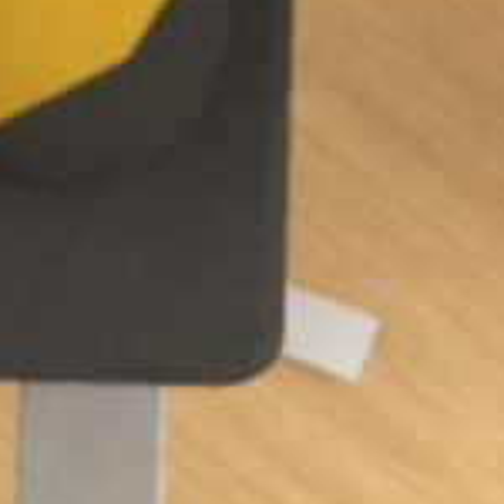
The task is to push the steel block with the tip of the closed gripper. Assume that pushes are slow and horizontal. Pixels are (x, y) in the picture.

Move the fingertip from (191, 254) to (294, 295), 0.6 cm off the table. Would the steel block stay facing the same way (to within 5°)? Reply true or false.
false
